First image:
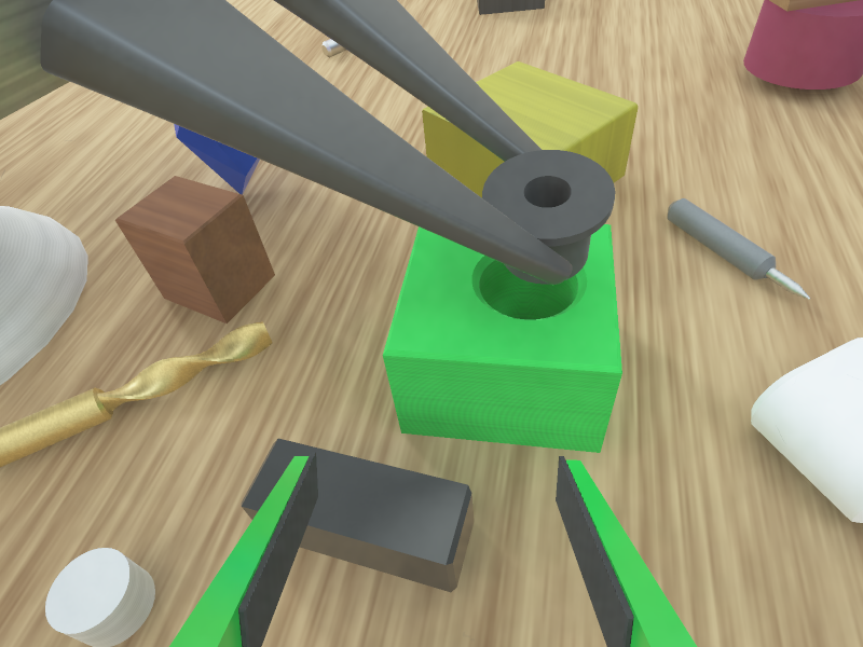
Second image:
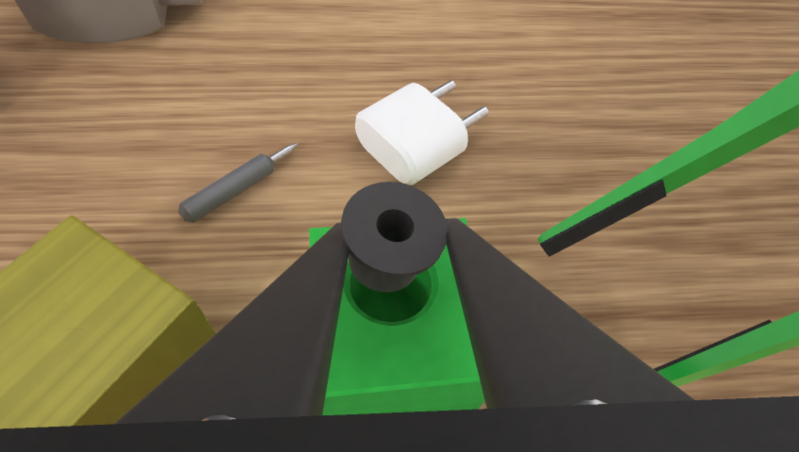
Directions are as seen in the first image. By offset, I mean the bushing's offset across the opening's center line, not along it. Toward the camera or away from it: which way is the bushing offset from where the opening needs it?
Away

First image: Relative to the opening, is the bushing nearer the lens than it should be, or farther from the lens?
Farther

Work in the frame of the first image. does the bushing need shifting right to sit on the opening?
no

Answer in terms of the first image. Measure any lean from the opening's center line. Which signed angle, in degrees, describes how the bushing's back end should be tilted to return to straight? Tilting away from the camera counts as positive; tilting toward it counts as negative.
+7°
